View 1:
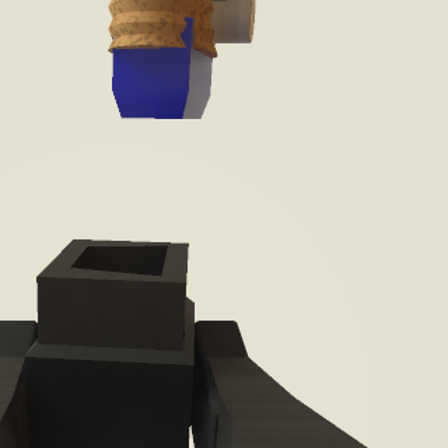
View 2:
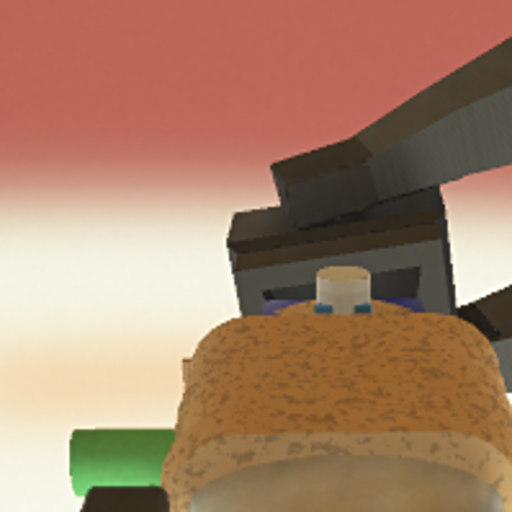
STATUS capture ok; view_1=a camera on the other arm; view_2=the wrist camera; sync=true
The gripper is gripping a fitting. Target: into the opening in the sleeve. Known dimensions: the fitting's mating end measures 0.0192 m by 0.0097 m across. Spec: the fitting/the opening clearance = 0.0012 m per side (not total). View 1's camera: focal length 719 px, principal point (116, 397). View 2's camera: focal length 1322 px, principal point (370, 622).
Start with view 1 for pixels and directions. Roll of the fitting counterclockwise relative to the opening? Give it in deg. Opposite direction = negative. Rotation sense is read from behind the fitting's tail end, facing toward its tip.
-8
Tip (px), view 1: (162, 118)
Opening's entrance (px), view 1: (122, 257)
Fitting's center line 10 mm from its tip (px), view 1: (165, 32)
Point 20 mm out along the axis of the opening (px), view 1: (125, 104)
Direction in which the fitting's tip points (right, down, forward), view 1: [-0.02, 0.93, 0.37]
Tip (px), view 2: (343, 330)
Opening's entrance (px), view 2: (347, 321)
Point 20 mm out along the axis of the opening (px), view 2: (349, 372)
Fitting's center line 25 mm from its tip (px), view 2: (344, 406)
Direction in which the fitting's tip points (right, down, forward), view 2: [-0.02, -0.52, 0.86]
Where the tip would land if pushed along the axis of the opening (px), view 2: (342, 286)
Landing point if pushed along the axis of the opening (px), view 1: (156, 259)
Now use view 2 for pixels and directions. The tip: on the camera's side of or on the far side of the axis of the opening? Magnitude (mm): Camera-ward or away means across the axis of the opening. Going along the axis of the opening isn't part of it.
4.8 mm to the camera's side
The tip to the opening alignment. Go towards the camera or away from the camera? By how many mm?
4.8 mm away
